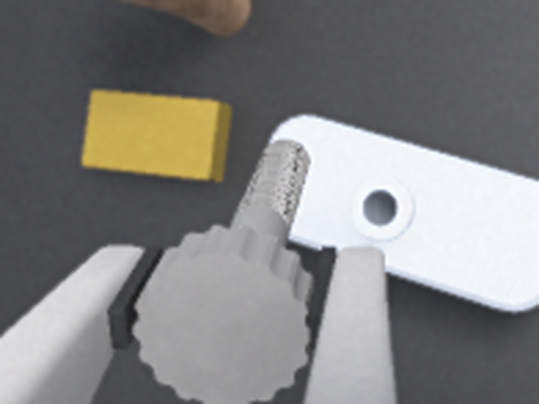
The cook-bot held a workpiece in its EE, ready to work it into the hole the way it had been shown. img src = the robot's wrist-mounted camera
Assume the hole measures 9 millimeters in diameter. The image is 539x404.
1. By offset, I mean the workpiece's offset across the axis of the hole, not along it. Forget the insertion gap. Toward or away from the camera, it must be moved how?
Away from the camera
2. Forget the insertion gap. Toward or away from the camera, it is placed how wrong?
Too much toward the camera
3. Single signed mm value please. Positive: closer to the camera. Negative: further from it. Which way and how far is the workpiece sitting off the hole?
4.2
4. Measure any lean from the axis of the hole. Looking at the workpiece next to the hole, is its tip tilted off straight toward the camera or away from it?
Its tip is tilted off away from the camera.
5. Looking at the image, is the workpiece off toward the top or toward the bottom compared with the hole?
It's off toward the top of the image.
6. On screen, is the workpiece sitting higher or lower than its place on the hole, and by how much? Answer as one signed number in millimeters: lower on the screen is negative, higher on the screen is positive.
+5.3 mm
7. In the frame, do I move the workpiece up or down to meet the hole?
down
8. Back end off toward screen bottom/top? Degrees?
Toward screen bottom, 22°
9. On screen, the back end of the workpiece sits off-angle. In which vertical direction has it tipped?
Down
